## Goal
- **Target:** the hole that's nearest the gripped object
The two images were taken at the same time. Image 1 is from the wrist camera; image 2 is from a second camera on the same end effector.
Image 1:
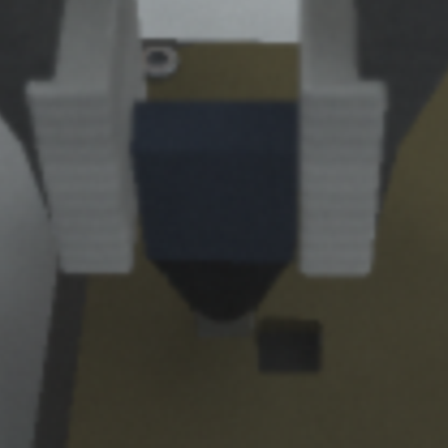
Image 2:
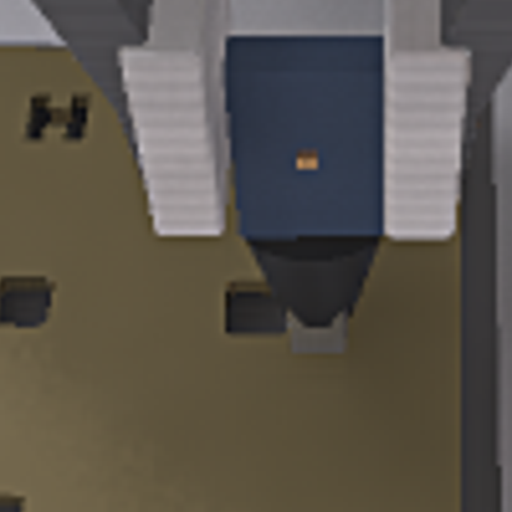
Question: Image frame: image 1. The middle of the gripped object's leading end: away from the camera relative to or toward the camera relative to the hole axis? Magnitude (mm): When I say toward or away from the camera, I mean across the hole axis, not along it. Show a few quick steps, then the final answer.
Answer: Image 1: tip at (224, 311), hole at (289, 344)
Image 2: tip at (318, 332), hole at (257, 307)
Let g be the gap along the axis, d the offset away from image 1's camera, and s the offset to the right in image 1
s ≈ -7.5 mm
In image 1 it looks 3.7 mm out along the axis: 0.54 g + 0.84 d + 0.03 s = 3.7
In image 2 it looks -3.9 mm out along the axis: 0.53 g - 0.84 d + 0.12 s = -3.9
Solving: g = 0.9 mm, d = 4.1 mm
Answer: Away, 4.1 mm
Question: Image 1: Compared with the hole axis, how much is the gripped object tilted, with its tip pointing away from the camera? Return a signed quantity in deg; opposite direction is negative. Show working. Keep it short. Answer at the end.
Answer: Tip at (224, 311)
30 mm back along its center line: (218, 189)
If it were straight, that would be at (218, 148)
The difference has a component of 38.2 px toward the camera
At about 7.52 px/mm, that's 38.2 / 7.52 = 5.1 mm
Its back end leans asin(5.1 / 30) = 10° that way, so its tip points away from the camera
Answer: 10
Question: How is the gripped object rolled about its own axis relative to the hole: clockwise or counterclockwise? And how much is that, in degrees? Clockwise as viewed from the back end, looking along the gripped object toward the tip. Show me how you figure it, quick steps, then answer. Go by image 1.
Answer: Across its tip, its midline runs from (196, 311) to (253, 312)
Matched to the hole, that would run from (196, 310) to (253, 313)
So it's rolled about 2° counterclockwise
Answer: Counterclockwise, 2°
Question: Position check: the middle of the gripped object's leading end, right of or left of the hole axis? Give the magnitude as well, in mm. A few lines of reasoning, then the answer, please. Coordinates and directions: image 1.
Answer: Tip at (224, 311), hole at (289, 344)
Gap along the axis ≈ 0.9 mm
Pushed straight in, it lands at (225, 316)
Its miss has a component of 64.0 px left
Scale that way ≈ 8.48 px/mm
Offset = 64.0 / 8.48 = 7.5 mm
Answer: Left, 7.5 mm
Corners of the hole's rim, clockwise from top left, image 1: (257, 317), (322, 319), (321, 373), (255, 371)
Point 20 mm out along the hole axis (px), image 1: (291, 243)
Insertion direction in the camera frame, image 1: [0.00, 0.57, 0.82]
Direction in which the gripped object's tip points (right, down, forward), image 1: [-0.01, 0.42, 0.91]
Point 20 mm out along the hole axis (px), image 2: (244, 212)
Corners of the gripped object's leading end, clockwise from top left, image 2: (291, 311), (347, 311), (346, 354), (289, 354)
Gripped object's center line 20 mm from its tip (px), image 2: (312, 214)
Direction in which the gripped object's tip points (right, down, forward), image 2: [0.01, 0.68, 0.73]
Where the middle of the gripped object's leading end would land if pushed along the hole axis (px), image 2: (319, 336)
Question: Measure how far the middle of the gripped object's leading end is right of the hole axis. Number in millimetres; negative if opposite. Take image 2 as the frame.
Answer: 7.1
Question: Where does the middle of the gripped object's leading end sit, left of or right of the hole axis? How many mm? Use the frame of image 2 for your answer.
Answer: Right, 7.1 mm
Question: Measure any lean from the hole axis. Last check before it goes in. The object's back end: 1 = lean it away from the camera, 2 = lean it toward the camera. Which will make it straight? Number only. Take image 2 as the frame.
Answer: 2
